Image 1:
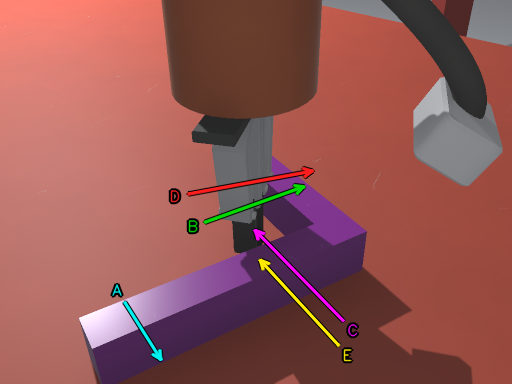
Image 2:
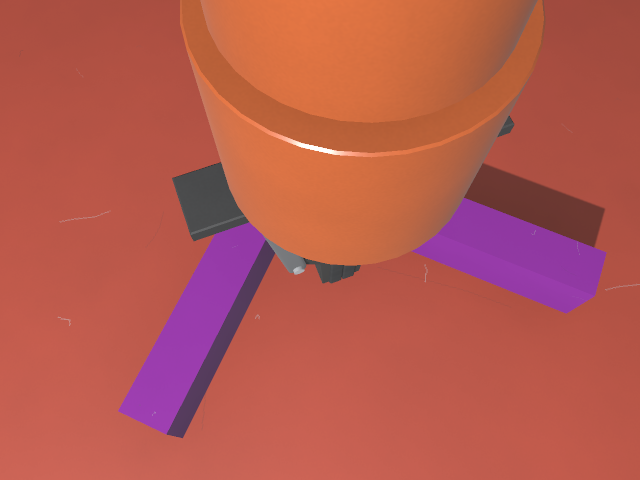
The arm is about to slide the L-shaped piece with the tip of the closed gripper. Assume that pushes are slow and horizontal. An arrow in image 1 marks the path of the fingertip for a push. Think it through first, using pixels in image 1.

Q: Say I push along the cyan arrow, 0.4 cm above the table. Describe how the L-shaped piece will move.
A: Center of mass: (255, 241)
Path: (124, 302) to (160, 359)
Looking along the push, its line passes 8.6 cm right of the center of mass.
Pushing on the right turns it counterclockwise.
Answer: It slides, and turns counterclockwise by about 20° (seen from above).
